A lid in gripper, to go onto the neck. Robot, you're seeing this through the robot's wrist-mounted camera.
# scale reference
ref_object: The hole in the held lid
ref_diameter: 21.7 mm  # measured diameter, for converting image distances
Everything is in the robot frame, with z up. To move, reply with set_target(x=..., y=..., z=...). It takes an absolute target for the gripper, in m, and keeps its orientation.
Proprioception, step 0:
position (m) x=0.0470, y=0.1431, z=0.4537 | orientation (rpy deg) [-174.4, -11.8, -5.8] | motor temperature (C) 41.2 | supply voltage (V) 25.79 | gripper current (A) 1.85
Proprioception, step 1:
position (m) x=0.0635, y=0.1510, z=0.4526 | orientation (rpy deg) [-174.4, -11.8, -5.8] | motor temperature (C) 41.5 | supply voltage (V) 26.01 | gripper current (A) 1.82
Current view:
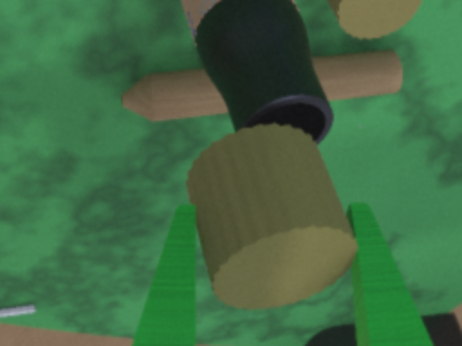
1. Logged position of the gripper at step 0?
x=0.0470, y=0.1431, z=0.4537
